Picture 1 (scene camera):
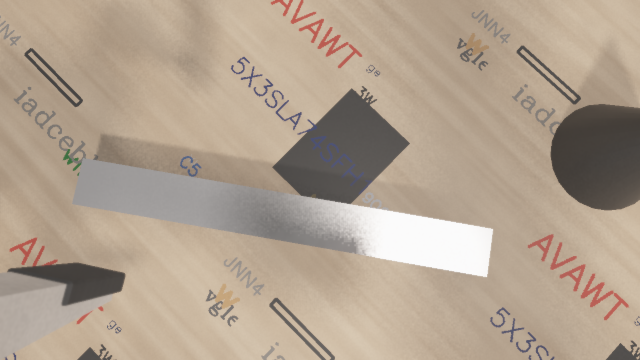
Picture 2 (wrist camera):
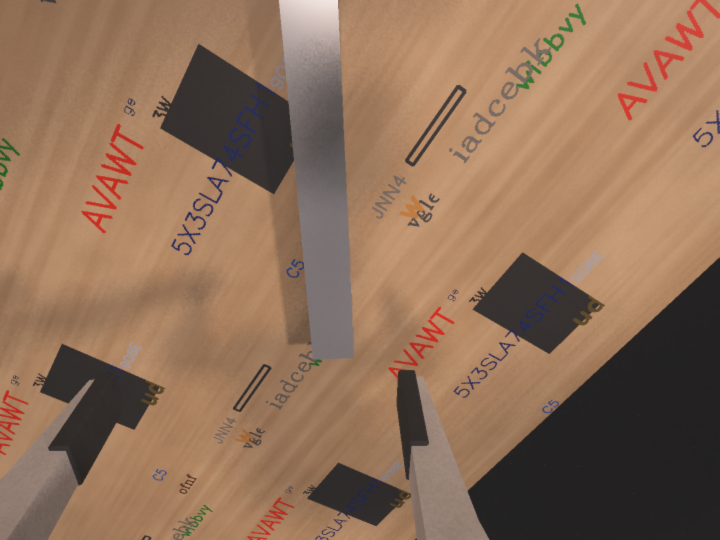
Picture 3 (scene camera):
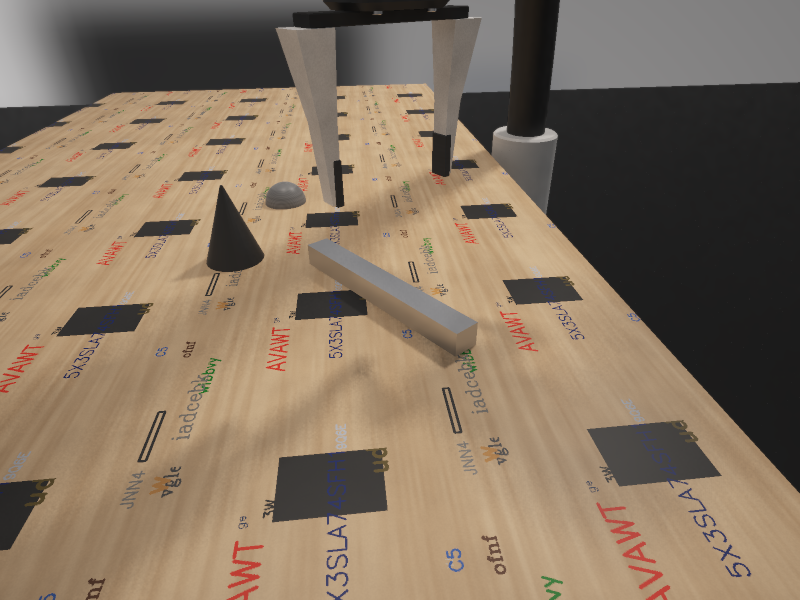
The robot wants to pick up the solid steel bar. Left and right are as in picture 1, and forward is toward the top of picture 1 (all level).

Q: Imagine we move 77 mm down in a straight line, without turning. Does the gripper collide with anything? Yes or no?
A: No
